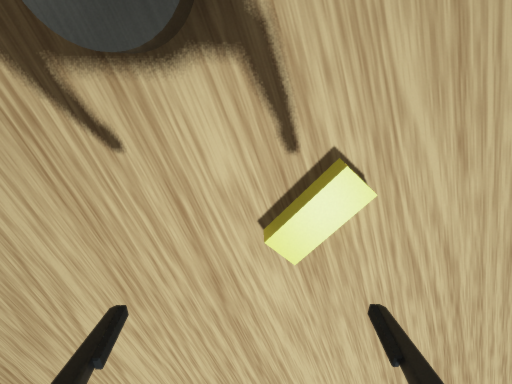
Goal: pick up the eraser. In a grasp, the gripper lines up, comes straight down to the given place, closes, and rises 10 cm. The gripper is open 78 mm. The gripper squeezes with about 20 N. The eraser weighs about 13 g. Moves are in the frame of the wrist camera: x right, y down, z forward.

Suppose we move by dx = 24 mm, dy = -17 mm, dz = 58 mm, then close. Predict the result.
It's held firmly, and lifts cleanly.
